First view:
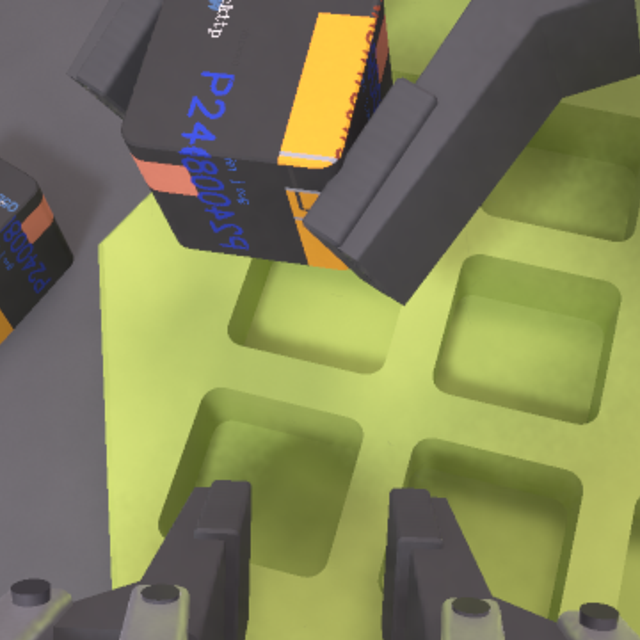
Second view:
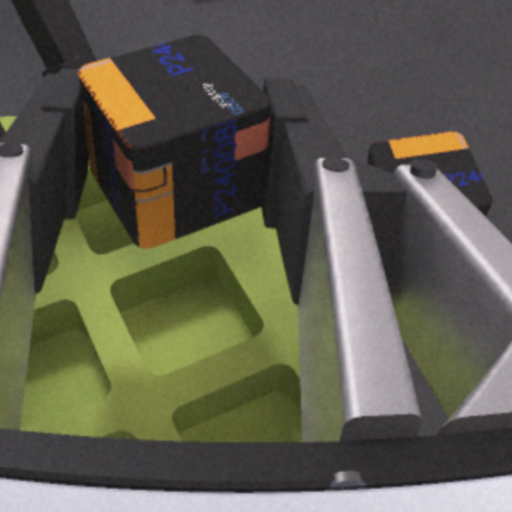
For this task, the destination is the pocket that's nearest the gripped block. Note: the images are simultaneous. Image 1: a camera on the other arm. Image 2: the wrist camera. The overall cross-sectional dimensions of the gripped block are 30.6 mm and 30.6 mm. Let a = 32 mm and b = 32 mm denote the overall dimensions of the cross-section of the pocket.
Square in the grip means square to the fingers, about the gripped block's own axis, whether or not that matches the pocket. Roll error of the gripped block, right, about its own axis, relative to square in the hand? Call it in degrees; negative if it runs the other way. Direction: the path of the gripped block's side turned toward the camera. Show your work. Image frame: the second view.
Across its leading end, its midline runs from [111, 206] to [235, 164]
Square in the fingers, that would run from [106, 184] to [243, 184]
So it's rolled about 27° right
=> 27

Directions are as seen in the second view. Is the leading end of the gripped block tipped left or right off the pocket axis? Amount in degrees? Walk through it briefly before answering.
Leading end at [174, 185]
20 mm back along its center line: [172, 113]
If it were straight, that would be at [168, 120]
The difference has a component of 4.8 px right
At about 4.9 px/mm, that's 4.8 / 4.9 = 1.0 mm
Its back end leans asin(1.0 / 20) = 3° that way, so its leading end points left
=> 3° left

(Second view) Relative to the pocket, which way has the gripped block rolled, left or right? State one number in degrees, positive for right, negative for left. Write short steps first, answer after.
Across its leading end, its midline runs from [111, 206] to [235, 164]
Matched to the pocket, that would run from [109, 205] to [236, 165]
So it's rolled about 2° right
=> 2

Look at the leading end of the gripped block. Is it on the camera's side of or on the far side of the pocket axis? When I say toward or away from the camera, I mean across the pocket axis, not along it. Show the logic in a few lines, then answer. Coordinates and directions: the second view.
The second view: leading end at [174, 185], pocket at [184, 307]
The first view: leading end at [287, 176], pocket at [322, 290]
Let g be the gap along the axis, d the offset away from the second view's camera, and s the offset to the right in the second view
s ≈ 0.8 mm
In the second view it looks 27.1 mm out along the axis: 0.53 g + 0.85 d = 27.1
In the first view it looks 18.3 mm out along the axis: 0.52 g - 0.67 d + 0.54 s = 18.3
Solving: g = 41.8 mm, d = 5.8 mm
=> Far side

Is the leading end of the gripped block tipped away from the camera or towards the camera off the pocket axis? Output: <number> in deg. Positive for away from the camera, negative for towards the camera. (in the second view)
-6

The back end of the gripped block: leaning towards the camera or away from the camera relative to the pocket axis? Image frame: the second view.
Away
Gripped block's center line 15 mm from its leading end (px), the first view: [269, 116]
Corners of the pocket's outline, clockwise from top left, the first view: [269, 208], [420, 240], [380, 378], [222, 341]
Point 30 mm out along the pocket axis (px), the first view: [315, 199]
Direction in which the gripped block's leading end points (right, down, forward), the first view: [0.13, 0.32, 0.94]
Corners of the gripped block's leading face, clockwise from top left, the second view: [86, 165], [204, 127], [269, 205], [139, 253]
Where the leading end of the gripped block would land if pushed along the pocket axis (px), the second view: [186, 289]
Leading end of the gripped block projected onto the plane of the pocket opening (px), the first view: [303, 309]

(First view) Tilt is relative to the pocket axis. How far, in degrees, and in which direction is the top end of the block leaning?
6° to the left
